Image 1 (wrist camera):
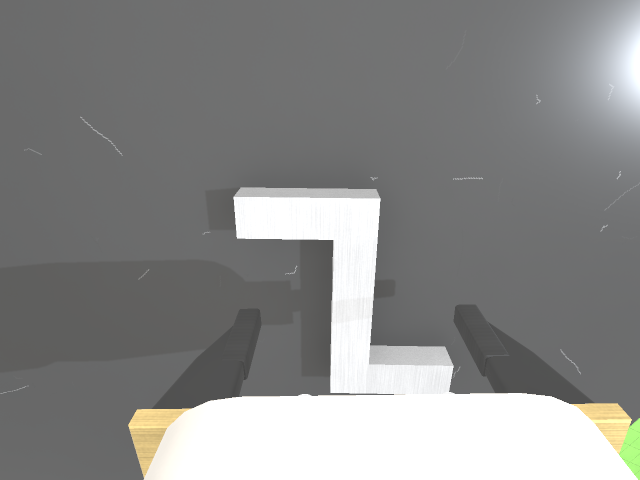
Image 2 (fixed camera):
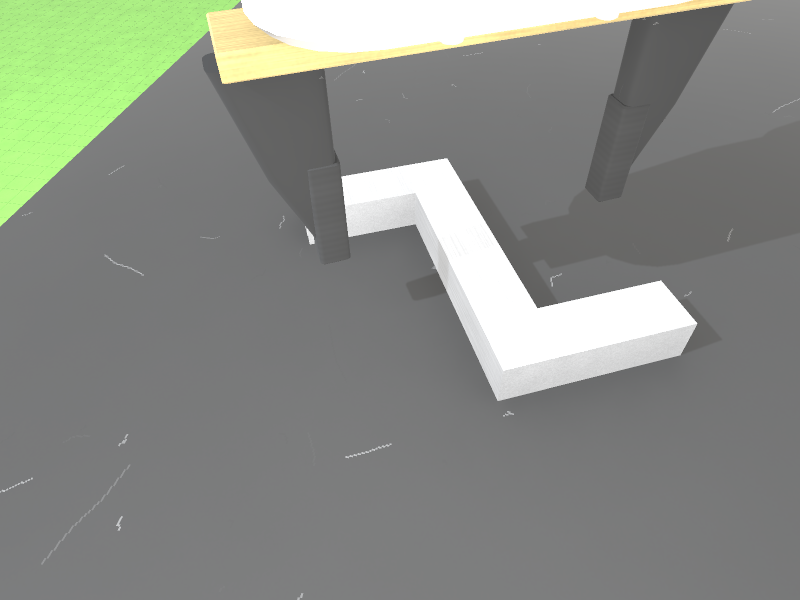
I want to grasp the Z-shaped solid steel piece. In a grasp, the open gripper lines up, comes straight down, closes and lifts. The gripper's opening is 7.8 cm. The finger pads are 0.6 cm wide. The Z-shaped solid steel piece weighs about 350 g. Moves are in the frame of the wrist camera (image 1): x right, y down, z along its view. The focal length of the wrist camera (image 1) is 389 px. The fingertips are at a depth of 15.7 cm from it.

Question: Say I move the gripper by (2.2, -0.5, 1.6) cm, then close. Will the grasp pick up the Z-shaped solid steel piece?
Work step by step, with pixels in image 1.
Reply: Open fingertips: (315, 298) and (490, 295)
Their height above the table: 0.9 cm
Way in: clear.
The fingers overlap it by 0.5 cm from their tips.
Width at the pads: 1.7 cm
Once gripped, the pads press on it head-on.
Weight: about 350 g
Center of mass: (351, 298), 0.2 cm horizontally from the middle of where it's gripped
The pads can hold that.
Answer: Yes
